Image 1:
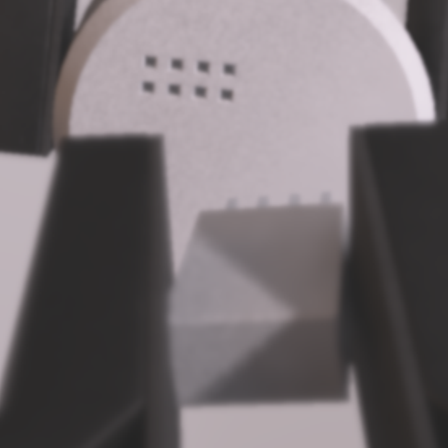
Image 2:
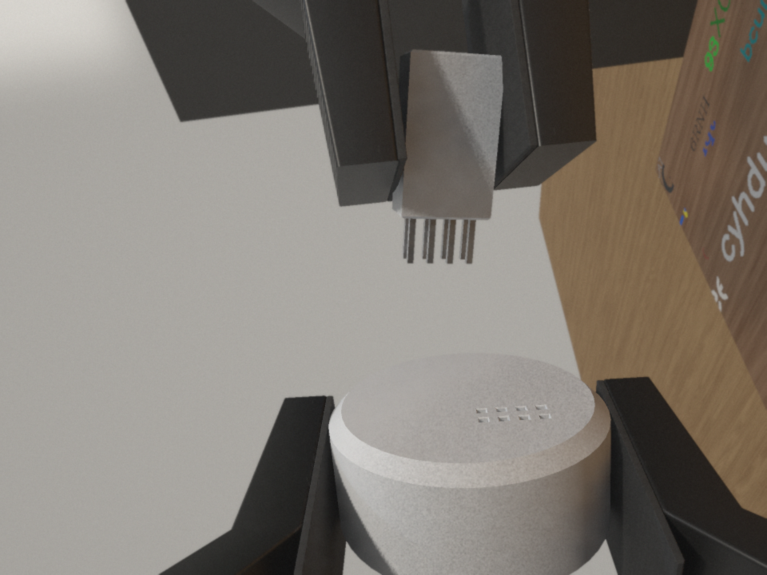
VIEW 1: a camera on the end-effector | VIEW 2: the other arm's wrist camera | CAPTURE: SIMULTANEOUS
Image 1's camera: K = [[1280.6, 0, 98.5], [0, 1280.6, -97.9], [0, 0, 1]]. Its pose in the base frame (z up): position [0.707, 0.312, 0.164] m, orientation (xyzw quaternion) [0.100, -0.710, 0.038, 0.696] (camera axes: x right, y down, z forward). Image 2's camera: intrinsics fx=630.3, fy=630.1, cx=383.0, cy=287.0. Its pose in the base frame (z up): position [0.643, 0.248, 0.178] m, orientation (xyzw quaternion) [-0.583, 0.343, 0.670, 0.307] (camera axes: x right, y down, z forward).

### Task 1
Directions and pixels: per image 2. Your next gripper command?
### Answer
Swing the grasped pin connector's tail end 8° to the left, pivoting on its tip. Turn it 13° clockwise, as seen from its tail end. Shift the grasped pin connector 8.5 mm to the right and 4.2 mm toward the viewer. Then guide it straight in.
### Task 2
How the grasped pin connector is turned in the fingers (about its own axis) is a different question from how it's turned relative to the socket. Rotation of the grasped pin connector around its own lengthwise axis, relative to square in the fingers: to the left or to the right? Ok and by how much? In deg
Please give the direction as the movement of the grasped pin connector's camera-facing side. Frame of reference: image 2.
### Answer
5° right
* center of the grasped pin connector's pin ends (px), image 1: [281, 214]
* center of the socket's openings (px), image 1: [188, 79]
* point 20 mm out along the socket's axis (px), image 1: [186, 150]
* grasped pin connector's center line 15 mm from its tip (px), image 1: [266, 294]
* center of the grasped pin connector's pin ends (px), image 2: [436, 260]
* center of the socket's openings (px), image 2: [512, 413]
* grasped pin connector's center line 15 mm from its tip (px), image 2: [445, 140]
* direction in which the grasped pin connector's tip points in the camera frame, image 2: [-0.05, 0.96, 0.26]
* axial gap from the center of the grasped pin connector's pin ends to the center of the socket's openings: 19.5 mm
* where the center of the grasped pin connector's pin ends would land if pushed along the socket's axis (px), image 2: [446, 400]
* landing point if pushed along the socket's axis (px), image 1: [268, 134]
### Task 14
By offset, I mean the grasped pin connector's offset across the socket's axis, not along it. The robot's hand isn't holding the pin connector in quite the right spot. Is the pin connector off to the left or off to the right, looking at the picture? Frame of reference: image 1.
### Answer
It's off to the right.
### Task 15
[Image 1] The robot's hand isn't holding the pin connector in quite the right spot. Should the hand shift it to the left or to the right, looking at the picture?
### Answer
It should shift it to the left.
